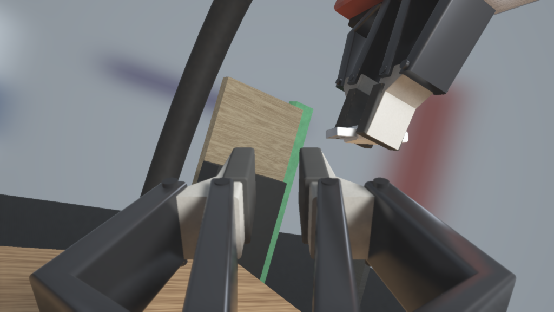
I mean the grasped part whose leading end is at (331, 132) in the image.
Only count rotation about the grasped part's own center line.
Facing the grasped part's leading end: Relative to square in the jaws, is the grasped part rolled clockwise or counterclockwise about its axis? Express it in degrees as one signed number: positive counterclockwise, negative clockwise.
9
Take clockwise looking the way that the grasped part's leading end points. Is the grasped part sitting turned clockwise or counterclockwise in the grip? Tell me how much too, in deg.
9° clockwise
